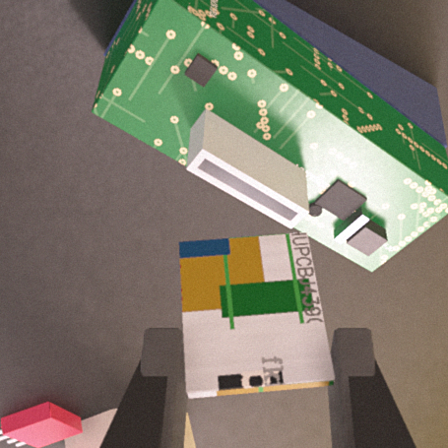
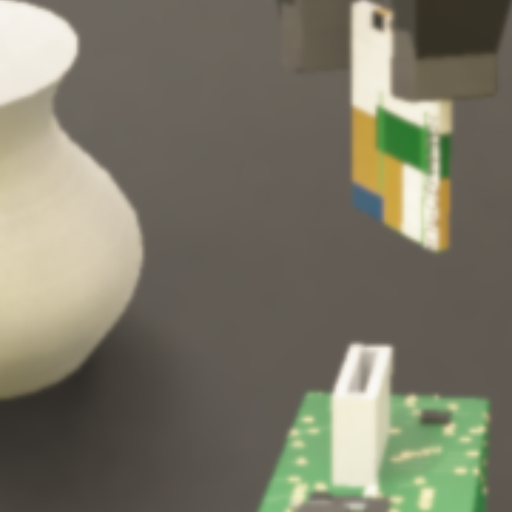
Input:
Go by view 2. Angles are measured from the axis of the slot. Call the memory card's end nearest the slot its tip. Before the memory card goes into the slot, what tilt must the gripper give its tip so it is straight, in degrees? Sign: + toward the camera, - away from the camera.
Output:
+7°
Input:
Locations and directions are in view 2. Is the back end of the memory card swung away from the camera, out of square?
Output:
No
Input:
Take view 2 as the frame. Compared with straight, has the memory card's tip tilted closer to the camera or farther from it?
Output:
Farther from the camera.
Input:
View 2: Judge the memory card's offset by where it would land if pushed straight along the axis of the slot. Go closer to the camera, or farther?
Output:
Closer.
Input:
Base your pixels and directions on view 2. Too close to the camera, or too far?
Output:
Too far.
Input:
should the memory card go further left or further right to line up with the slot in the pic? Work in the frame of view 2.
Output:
further left
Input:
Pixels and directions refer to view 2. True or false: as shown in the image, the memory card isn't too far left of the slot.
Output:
True
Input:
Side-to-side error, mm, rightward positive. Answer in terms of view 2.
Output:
5.1 mm
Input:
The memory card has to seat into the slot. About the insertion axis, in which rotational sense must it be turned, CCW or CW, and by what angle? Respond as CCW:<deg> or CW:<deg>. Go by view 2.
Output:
CW:37
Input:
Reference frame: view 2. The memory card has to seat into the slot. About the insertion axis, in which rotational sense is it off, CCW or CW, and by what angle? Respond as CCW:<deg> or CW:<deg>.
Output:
CCW:37
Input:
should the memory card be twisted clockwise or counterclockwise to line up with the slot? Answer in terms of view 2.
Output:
clockwise
